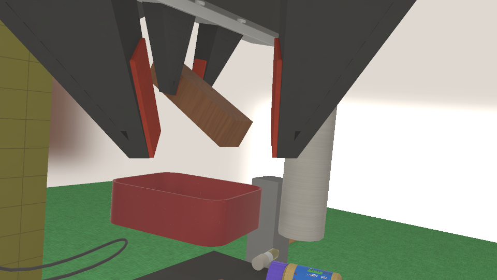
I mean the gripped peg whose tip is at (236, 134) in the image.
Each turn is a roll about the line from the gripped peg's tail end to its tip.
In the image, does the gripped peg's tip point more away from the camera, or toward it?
toward
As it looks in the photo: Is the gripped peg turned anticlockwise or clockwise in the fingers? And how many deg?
anticlockwise, 1°
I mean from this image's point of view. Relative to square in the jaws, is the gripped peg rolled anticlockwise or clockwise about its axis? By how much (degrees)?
anticlockwise, 1°
